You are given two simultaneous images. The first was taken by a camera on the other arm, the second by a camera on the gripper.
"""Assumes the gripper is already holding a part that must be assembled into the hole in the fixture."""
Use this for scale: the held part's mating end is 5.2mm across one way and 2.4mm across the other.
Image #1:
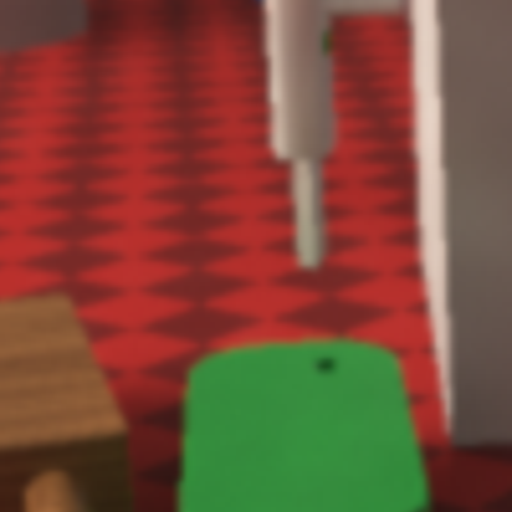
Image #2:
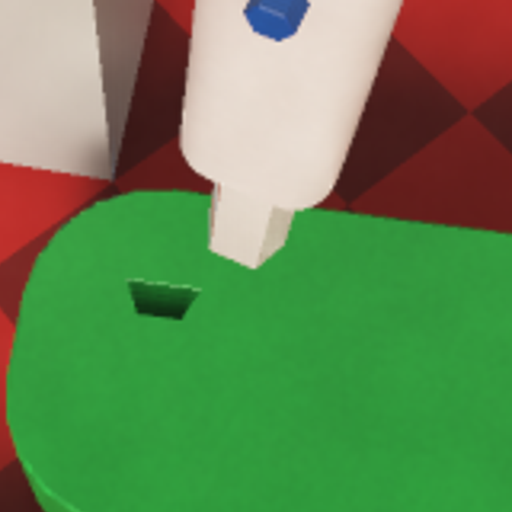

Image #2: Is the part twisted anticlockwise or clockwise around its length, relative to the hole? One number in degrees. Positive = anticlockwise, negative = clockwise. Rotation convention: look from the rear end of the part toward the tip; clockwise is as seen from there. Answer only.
-16
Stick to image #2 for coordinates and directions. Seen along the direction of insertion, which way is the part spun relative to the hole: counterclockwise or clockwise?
It's spun clockwise.
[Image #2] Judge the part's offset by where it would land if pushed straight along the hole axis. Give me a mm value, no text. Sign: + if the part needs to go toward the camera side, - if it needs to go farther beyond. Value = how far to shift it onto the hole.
-2
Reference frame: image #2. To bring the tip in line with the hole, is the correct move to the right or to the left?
Left
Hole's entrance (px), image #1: (326, 364)
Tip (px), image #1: (311, 261)
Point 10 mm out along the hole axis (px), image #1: (322, 290)
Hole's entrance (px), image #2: (161, 300)
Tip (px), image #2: (239, 245)
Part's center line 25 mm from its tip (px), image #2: (287, 43)
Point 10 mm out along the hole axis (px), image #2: (159, 248)
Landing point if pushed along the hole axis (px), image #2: (231, 326)
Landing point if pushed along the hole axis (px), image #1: (317, 379)
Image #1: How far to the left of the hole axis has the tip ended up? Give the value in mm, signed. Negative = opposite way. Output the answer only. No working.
1
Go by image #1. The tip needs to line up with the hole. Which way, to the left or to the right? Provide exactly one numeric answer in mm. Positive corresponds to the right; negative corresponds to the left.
1
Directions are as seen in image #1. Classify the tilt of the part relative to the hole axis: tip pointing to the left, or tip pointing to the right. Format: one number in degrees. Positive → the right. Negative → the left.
0
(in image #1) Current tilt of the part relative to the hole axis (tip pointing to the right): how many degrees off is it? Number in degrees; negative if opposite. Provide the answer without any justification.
0
